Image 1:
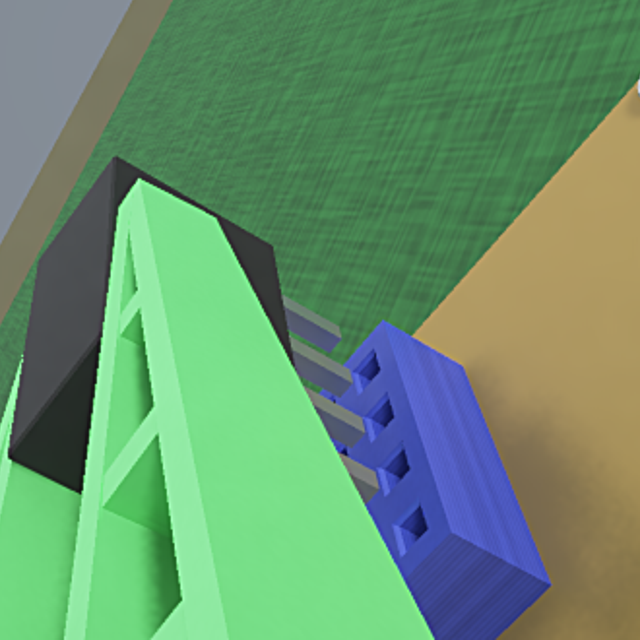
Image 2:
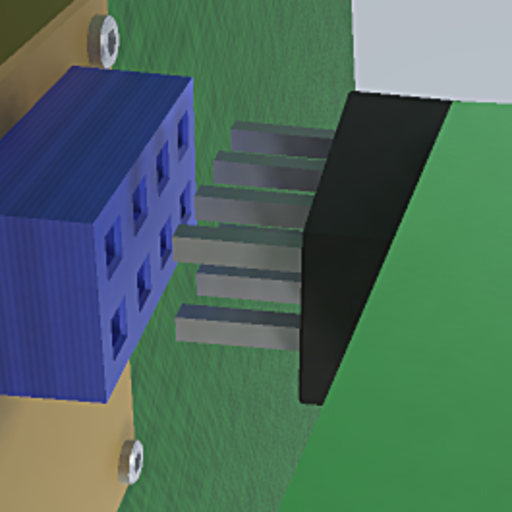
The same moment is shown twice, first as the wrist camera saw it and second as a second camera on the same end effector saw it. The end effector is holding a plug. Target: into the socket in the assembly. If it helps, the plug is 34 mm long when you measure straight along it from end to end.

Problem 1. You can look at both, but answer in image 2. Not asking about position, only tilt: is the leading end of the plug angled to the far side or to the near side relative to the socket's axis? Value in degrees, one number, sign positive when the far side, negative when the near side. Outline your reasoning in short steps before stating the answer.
Leading end at [208, 221]
10 mm back along its center line: [312, 230]
If it were straight, that would be at [312, 230]
The difference has a component of 0.0 px to the far side
At about 1.19 px/mm, that's 0.0 / 1.19 = 0.0 mm
Its rear end leans asin(0.0 / 10) = 0° that way
So: 0
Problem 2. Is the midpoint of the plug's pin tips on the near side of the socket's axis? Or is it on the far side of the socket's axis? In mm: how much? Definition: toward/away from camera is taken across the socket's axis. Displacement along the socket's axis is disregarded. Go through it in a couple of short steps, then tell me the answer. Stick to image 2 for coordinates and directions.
Image 2: leading end at [208, 221], socket at [153, 224]
Image 1: leading end at [328, 432], socket at [363, 466]
Let g be the gap along the axis, d the offset away from image 2's camera, and s the offset downward in image 2
s ≈ -0.8 mm
In image 2 it looks 5.0 mm out along the axis: 0.97 g + 0.24 d = 5.0
In image 1 it looks -1.5 mm across the axis (down is positive): -0.87 d - 0.5 s = -1.5
Solving: g = 4.6 mm, d = 2.2 mm
So: far side, 2.2 mm
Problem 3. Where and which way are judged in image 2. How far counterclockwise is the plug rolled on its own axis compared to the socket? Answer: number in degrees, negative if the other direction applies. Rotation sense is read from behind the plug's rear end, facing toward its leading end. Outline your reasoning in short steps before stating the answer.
Across its leading end, its midline runs from [207, 172] to [209, 268]
Matched to the socket, that would run from [207, 172] to [209, 268]
So it's rolled about 0°
So: 0
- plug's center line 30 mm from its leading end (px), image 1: [96, 306]
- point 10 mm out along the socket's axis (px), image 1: [288, 426]
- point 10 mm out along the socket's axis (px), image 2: [260, 234]
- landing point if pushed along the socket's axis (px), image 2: [160, 217]
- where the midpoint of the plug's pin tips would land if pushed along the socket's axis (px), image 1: [361, 450]
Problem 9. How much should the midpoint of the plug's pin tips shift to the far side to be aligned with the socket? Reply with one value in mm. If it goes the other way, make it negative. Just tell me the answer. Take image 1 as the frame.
-1.7
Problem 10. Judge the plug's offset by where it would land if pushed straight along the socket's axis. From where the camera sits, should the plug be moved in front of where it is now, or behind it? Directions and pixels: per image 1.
in front
